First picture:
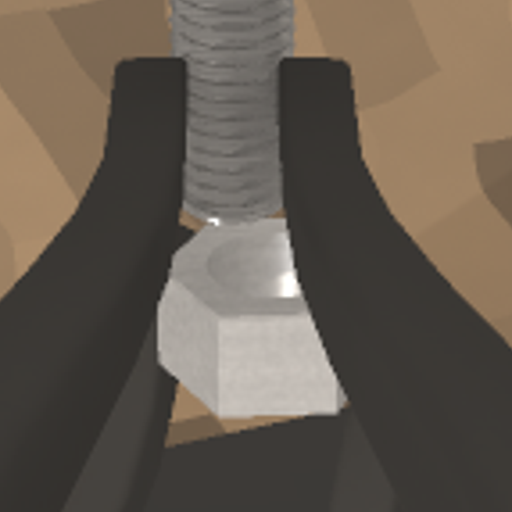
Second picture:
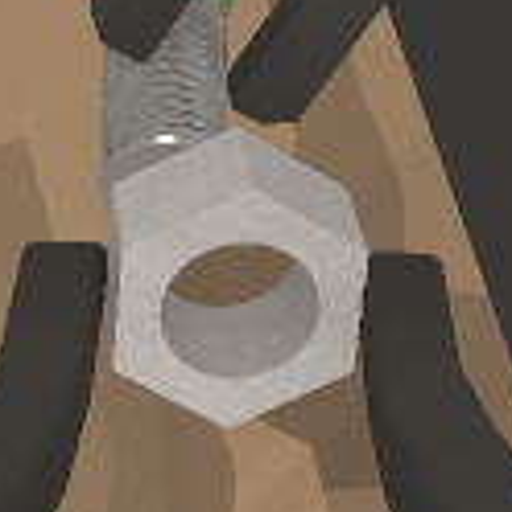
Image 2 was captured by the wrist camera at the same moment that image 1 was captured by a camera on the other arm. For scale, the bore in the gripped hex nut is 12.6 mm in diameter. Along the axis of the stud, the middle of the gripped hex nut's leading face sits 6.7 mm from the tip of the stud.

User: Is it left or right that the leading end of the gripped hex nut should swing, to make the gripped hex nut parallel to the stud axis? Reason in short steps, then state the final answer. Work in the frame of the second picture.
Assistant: Leading end at [224, 242]
10 mm back along its center line: [239, 310]
If it were straight, that would be at [228, 323]
The difference has a component of 11.3 px right
At about 12.79 px/mm, that's 11.3 / 12.79 = 0.9 mm
Its back end leans asin(0.9 / 10) = 5° that way, so its leading end points left
Answer: Right

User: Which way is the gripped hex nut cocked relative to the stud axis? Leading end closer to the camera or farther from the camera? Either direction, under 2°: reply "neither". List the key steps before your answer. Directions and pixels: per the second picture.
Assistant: Leading end at [224, 242]
10 mm back along its center line: [239, 310]
If it were straight, that would be at [228, 323]
The difference has a component of 11.5 px closer to the camera
At about 9.79 px/mm, that's 11.5 / 9.79 = 1.2 mm
Its back end leans asin(1.2 / 10) = 7° that way, so its leading end points farther from the camera
Answer: Farther
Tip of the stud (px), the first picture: [231, 190]
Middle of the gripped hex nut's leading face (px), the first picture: [270, 264]
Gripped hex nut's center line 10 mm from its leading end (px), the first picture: [270, 356]
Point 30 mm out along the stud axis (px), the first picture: [231, 436]
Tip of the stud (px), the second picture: [167, 193]
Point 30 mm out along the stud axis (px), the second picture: [173, 444]
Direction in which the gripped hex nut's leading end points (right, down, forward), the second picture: [-0.10, -0.38, 0.92]
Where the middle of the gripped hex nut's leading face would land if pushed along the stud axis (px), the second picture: [221, 192]
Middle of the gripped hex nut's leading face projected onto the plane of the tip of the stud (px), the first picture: [271, 206]

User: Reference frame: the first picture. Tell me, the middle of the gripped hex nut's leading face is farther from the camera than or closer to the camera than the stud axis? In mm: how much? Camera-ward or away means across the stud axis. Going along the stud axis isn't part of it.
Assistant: Closer, 2.4 mm
